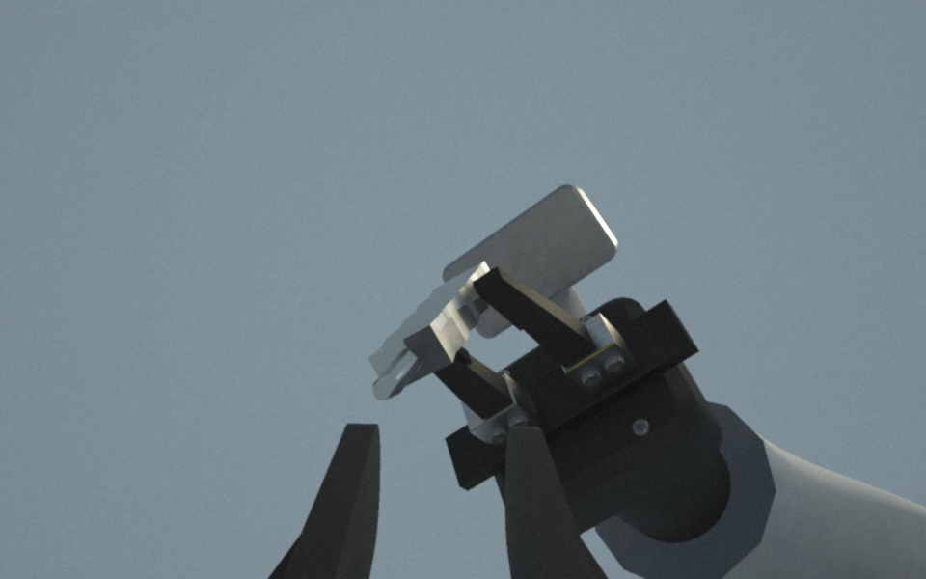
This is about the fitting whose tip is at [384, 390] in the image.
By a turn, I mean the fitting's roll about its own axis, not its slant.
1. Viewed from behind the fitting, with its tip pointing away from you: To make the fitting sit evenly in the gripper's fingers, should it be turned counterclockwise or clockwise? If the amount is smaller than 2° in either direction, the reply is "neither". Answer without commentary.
Clockwise
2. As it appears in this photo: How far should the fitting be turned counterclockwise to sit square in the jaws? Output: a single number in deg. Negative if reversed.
+5.8
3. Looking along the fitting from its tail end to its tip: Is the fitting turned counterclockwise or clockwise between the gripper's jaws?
Counterclockwise
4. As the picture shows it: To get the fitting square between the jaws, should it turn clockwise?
No
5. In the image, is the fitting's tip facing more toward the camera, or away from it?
Toward
